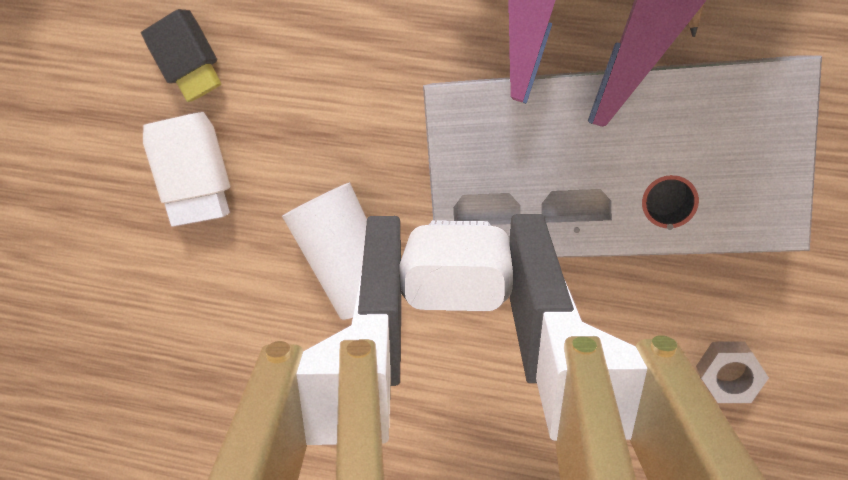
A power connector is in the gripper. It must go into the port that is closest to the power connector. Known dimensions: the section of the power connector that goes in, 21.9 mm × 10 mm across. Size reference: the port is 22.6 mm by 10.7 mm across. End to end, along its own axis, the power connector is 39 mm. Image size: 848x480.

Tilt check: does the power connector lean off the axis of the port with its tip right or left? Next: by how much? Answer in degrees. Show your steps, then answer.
Tip at [459, 237]
30 mm back along its center line: [455, 274]
If it were straight, that would be at [444, 270]
The difference has a component of 11.5 px right
At about 4.19 px/mm, that's 11.5 / 4.19 = 2.7 mm
Its tail end leans asin(2.7 / 30) = 5° that way, so its tip points left
Answer: 5° left
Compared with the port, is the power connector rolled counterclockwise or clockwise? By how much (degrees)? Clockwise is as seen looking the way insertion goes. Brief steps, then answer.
Across its tip, its midline runs from [420, 237] to [499, 238]
Matched to the port, that would run from [420, 240] to [499, 235]
So it's rolled about 4° clockwise
Answer: 4° clockwise
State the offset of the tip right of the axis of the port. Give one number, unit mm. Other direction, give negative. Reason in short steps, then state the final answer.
Tip at [459, 237], port at [486, 209]
Gap along the axis ≈ 42.5 mm
Pushed straight in, it lands at [475, 205]
Its miss has a component of 11.5 px left
Scale that way ≈ 2.97 px/mm
Offset = 11.5 / 2.97 = 3.9 mm
Answer: -3.9
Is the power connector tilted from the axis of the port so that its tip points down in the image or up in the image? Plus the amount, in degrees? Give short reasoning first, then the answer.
Tip at [459, 237]
30 mm back along its center line: [455, 274]
If it were straight, that would be at [444, 270]
The difference has a component of 3.7 px down in the image
At about 4.02 px/mm, that's 3.7 / 4.02 = 0.9 mm
Its tail end leans asin(0.9 / 30) = 2° that way, so its tip points up in the image
Answer: 2° up
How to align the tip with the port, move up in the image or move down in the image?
Down
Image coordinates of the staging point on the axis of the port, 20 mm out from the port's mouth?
[481, 223]
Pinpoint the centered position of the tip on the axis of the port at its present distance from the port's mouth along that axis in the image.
[473, 242]
